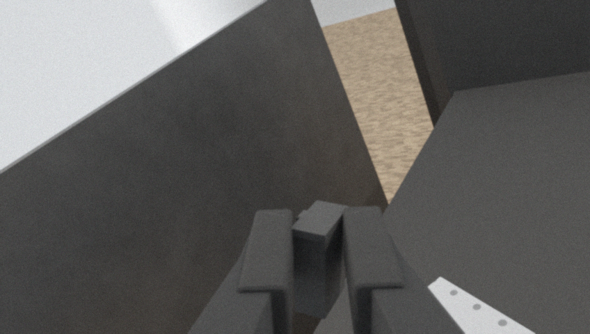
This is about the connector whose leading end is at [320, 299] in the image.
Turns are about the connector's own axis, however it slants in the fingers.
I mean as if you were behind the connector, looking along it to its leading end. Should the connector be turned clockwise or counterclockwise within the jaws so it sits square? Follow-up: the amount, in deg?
24° counterclockwise

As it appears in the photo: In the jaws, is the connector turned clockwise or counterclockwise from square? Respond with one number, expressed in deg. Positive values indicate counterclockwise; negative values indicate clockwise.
-24
